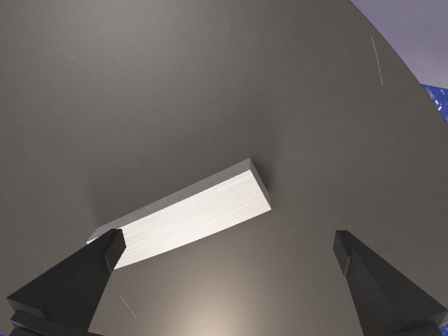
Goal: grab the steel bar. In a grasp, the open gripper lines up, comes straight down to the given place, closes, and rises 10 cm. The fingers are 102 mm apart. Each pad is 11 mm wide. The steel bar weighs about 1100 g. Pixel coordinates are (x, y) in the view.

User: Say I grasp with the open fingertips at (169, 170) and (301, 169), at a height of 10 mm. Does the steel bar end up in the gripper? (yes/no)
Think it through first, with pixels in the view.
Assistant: Way in: clear.
The fingers overlap it by 16 mm from their tips.
They meet a corner or a slope.
That's too steep for friction to hold.
Answer: no
